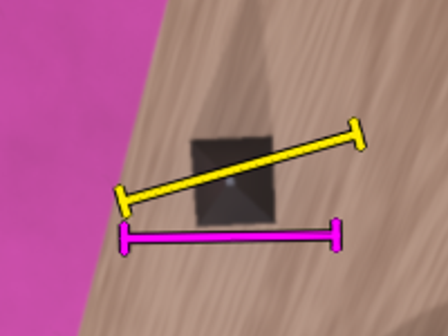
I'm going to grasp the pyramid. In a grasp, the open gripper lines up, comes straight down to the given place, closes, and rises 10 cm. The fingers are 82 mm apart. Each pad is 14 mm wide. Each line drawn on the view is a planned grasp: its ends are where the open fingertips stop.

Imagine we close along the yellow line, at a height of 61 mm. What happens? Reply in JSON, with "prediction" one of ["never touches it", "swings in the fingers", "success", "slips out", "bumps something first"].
{"prediction": "never touches it"}
